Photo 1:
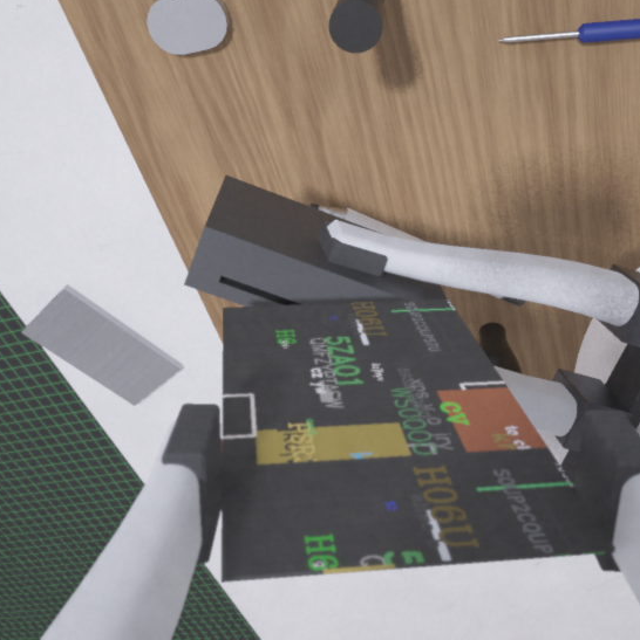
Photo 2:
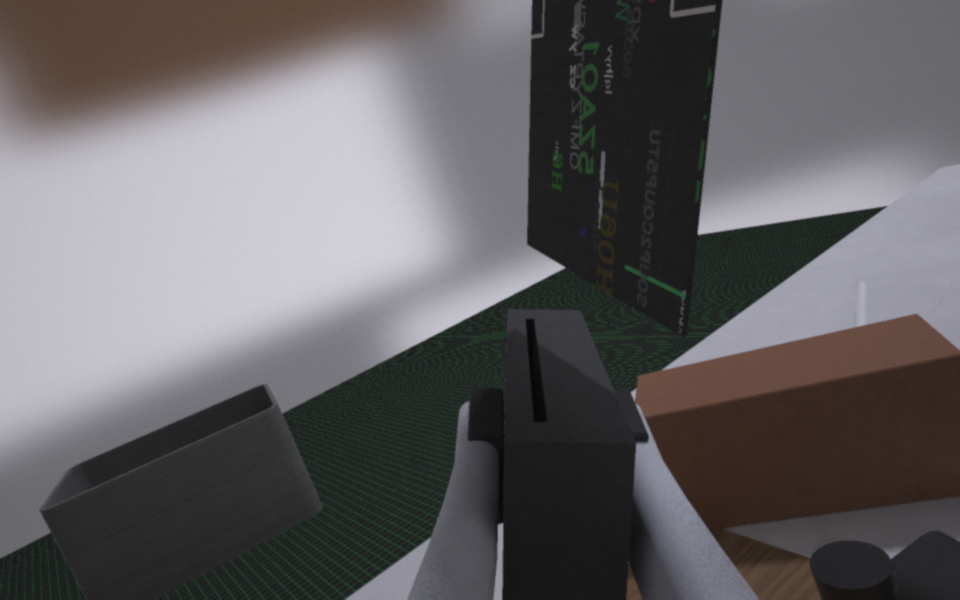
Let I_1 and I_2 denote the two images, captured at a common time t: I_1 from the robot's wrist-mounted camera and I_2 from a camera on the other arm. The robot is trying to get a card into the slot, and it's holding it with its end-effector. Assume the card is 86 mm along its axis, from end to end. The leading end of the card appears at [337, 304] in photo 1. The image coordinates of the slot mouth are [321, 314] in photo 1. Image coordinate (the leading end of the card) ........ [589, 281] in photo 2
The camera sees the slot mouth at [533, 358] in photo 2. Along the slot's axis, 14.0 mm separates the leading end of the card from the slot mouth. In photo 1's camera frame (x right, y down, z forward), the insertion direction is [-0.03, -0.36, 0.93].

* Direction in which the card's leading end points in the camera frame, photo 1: [-0.11, -0.39, 0.91]
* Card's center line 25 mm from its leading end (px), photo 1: [353, 353]
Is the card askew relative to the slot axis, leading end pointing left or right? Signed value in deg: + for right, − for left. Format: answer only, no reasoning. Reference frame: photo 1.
-5
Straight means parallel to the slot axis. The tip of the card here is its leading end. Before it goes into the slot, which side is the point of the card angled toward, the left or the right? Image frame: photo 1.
It's angled toward the left.
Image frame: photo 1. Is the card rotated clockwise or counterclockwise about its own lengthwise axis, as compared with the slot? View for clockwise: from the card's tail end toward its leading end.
Counterclockwise
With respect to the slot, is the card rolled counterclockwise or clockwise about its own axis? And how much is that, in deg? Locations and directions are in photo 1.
21° counterclockwise
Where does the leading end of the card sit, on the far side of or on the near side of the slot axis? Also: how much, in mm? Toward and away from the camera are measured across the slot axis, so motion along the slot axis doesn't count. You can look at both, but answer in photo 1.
8.1 mm to the near side
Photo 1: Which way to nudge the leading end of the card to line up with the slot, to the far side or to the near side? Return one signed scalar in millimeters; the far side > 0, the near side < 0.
8.1
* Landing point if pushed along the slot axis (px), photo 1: [334, 284]
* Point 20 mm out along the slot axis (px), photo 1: [323, 347]
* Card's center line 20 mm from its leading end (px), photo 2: [595, 161]
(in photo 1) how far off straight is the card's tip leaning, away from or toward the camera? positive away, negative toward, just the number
-3°
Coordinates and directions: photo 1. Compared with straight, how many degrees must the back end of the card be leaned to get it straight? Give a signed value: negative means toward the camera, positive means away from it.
-3°
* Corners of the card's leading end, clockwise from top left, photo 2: [529, 246], [533, 246], [680, 333], [675, 333]
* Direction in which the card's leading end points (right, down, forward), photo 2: [0.00, 0.95, 0.32]
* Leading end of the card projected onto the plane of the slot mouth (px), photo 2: [586, 359]
